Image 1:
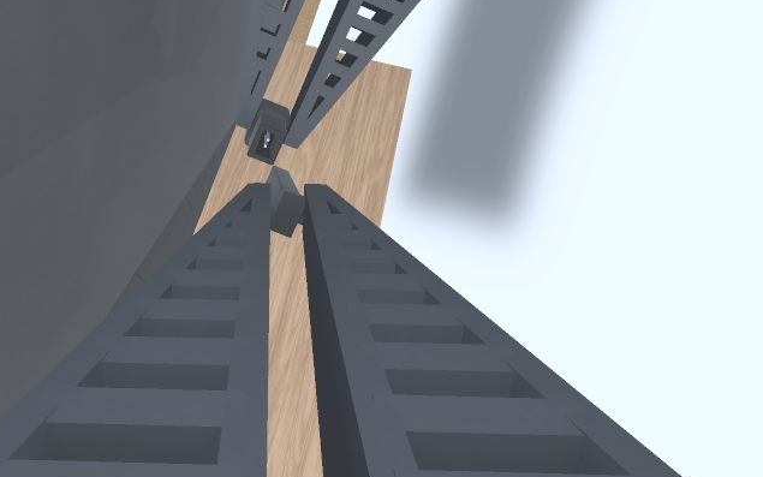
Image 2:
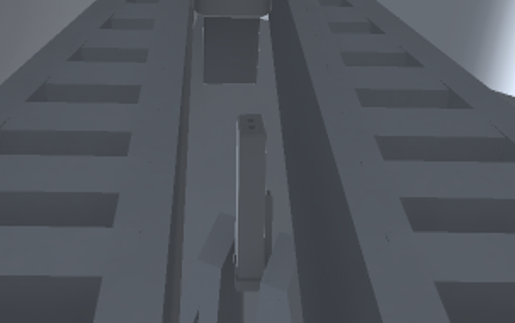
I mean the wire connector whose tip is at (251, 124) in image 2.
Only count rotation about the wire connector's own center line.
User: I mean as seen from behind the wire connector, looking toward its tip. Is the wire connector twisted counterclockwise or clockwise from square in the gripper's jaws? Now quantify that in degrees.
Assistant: 22 degrees clockwise
